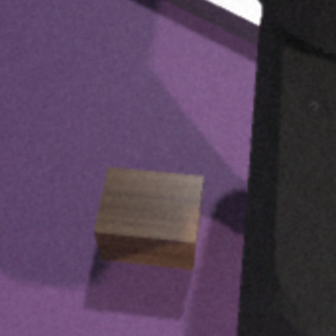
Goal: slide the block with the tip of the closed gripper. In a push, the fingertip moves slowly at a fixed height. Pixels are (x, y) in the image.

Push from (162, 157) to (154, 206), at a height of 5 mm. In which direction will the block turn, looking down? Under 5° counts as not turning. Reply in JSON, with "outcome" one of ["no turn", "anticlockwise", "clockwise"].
{"outcome": "no turn"}
